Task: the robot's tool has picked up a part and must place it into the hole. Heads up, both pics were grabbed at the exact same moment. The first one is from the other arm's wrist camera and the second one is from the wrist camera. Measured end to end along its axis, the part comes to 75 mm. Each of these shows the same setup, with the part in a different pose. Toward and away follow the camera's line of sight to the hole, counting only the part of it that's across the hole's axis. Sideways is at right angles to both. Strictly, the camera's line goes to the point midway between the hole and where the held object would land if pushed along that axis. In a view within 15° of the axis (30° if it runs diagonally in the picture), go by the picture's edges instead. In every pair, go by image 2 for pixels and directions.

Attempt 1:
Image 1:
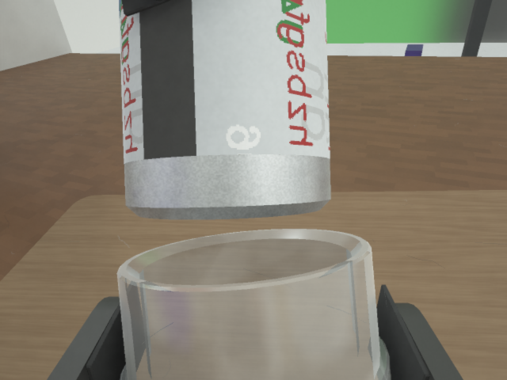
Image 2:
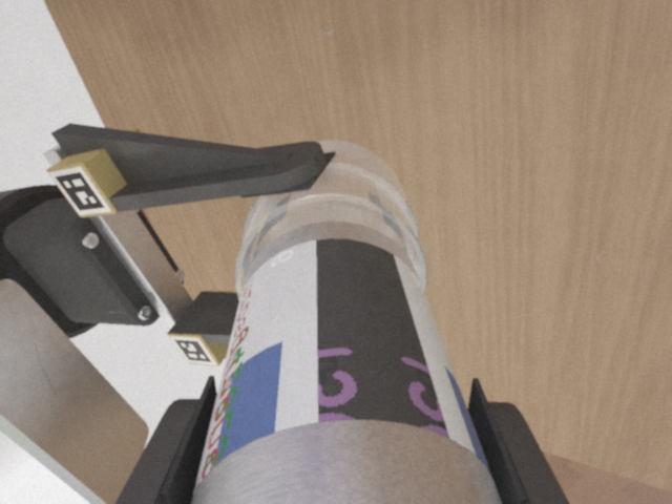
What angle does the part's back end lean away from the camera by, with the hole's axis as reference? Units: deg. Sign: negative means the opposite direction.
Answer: 3
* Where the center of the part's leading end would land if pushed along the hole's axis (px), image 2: [331, 276]
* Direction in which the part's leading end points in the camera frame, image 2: [-0.05, -0.50, 0.86]

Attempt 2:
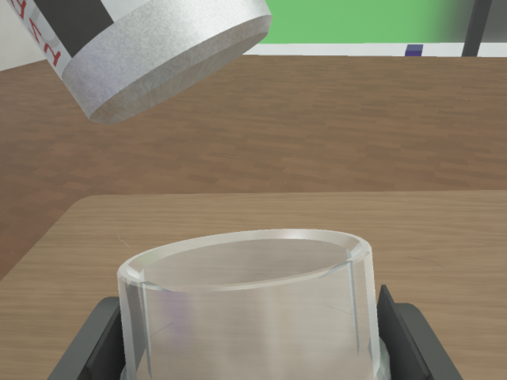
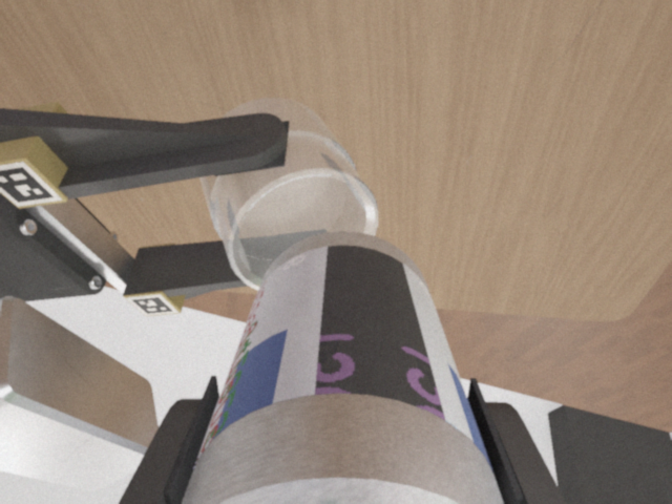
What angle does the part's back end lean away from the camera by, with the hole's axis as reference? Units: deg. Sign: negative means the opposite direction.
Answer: -25
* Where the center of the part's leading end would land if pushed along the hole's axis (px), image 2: [298, 220]
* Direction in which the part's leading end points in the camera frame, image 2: [0.02, -0.41, 0.91]

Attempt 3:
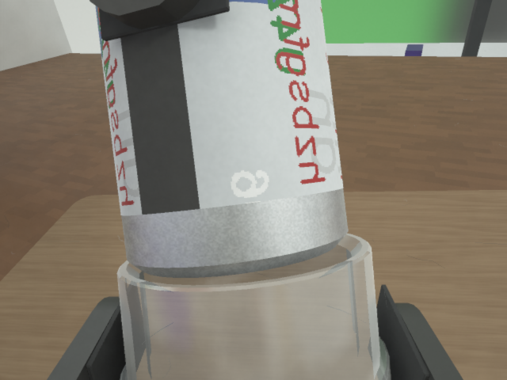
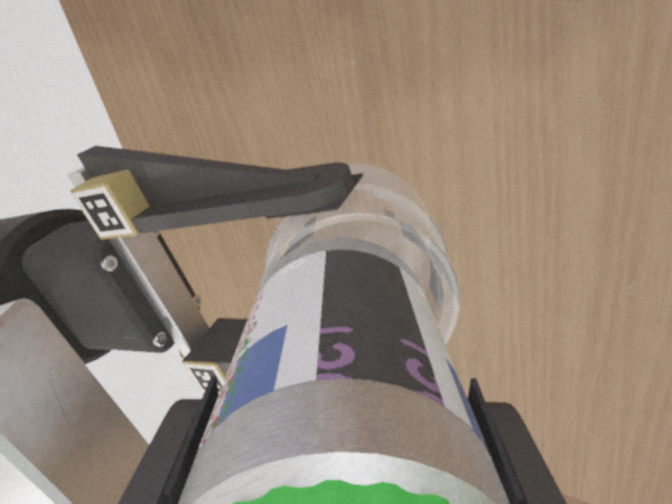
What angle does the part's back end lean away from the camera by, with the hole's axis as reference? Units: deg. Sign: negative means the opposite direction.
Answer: -2
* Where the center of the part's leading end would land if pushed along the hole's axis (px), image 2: [341, 312]
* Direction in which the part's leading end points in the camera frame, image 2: [0.00, -0.36, 0.93]

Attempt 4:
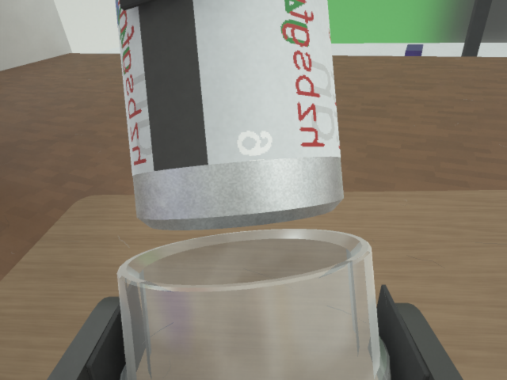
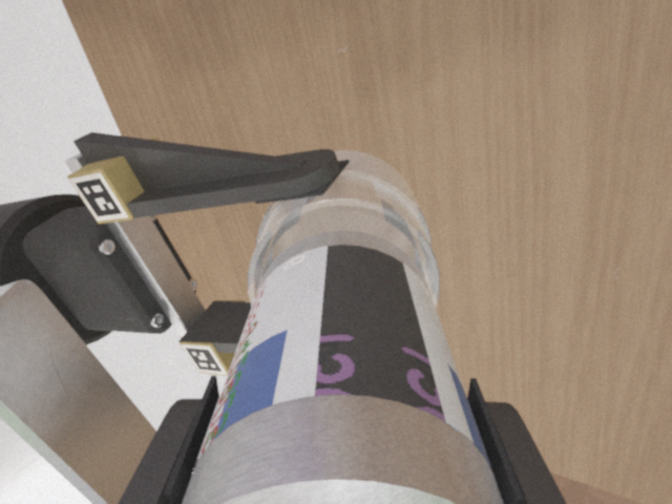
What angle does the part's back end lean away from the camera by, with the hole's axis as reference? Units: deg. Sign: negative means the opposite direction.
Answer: 0
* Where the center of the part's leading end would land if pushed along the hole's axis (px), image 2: [343, 291]
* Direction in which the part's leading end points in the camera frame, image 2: [0.02, -0.42, 0.91]

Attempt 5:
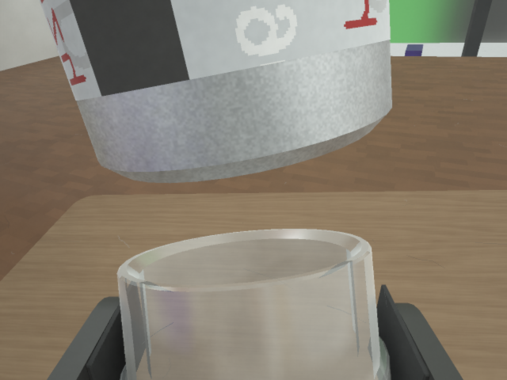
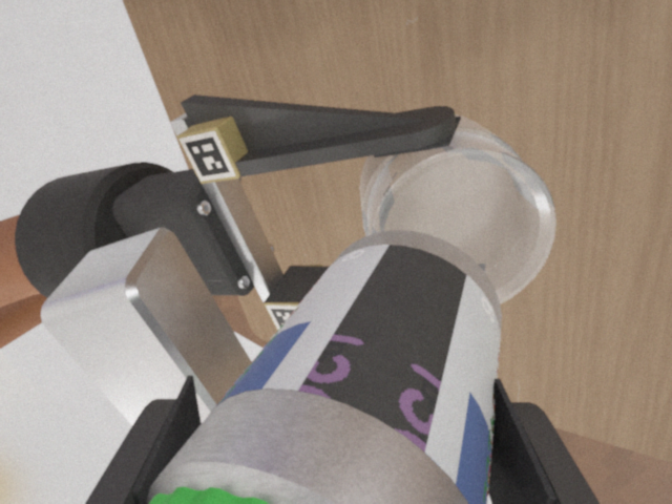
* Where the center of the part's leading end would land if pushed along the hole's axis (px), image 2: [399, 265]
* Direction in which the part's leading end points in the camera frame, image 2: [0.36, -0.42, 0.83]

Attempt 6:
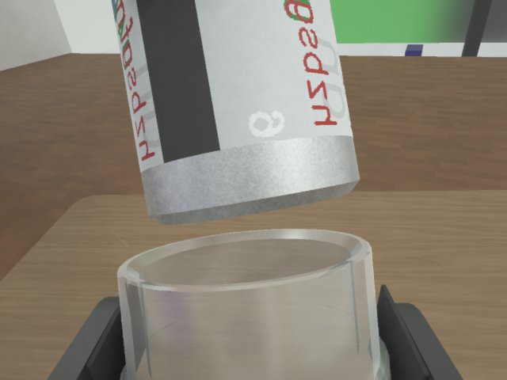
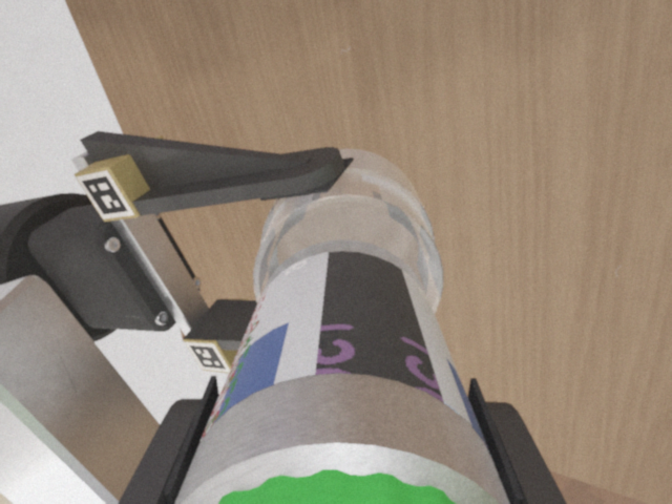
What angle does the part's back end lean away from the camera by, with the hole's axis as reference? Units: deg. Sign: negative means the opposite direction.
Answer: -5
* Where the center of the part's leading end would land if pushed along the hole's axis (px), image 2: [343, 298]
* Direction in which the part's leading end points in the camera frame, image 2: [0.02, -0.34, 0.94]
